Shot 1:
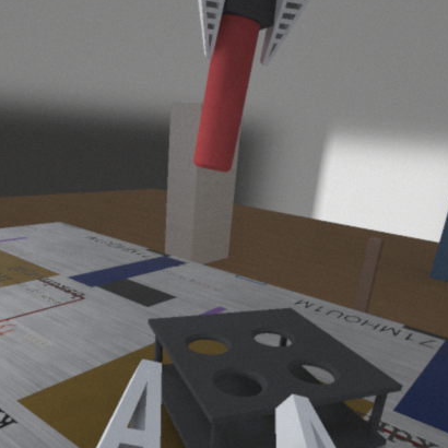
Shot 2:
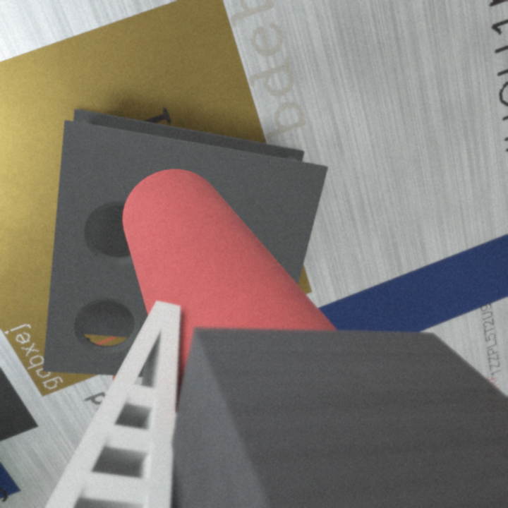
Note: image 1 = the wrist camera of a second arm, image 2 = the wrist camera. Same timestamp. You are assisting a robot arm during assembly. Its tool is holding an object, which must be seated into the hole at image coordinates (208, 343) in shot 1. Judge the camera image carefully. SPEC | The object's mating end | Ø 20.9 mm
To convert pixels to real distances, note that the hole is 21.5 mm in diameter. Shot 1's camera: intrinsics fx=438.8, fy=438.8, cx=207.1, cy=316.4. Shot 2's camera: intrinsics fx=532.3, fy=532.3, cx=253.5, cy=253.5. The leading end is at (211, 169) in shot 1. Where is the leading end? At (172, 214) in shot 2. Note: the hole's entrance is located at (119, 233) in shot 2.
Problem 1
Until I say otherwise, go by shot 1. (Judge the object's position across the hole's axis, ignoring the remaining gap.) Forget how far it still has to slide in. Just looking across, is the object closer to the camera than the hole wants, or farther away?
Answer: farther away

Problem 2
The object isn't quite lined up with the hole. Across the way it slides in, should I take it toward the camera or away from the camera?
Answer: toward

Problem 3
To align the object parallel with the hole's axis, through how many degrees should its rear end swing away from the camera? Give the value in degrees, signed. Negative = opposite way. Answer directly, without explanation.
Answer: -2

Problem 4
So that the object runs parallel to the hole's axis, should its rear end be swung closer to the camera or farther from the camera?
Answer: closer

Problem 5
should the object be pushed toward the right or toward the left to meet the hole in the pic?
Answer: toward the right

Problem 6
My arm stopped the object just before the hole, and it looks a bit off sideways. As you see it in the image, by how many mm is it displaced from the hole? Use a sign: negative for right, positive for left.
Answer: +6 mm

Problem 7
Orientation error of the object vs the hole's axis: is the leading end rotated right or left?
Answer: left

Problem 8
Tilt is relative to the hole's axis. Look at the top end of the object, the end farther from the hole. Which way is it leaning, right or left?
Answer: Right

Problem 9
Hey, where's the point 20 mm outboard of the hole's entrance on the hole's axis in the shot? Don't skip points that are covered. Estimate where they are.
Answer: (211, 308)

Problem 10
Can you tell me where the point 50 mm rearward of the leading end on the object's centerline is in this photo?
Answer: (231, 65)

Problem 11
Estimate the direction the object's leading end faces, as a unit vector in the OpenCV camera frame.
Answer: [-0.19, 0.92, 0.35]

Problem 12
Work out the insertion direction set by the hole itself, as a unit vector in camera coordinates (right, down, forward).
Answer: [-0.08, 0.92, 0.38]

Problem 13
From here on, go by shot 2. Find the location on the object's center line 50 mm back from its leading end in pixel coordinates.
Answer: (239, 339)

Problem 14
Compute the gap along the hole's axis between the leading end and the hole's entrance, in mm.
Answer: 86 mm

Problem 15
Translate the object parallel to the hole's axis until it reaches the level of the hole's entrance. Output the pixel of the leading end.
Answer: (157, 143)

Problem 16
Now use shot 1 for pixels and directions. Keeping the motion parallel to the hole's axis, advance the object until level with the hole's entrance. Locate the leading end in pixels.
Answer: (200, 316)

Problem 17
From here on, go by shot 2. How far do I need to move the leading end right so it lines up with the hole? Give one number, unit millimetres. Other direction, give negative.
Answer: -16

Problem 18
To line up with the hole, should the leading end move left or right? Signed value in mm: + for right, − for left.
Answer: -16

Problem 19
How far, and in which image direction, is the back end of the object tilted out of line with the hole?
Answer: 7° to the right

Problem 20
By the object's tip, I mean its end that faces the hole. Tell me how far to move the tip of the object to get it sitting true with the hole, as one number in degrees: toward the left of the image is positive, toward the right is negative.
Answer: -7°
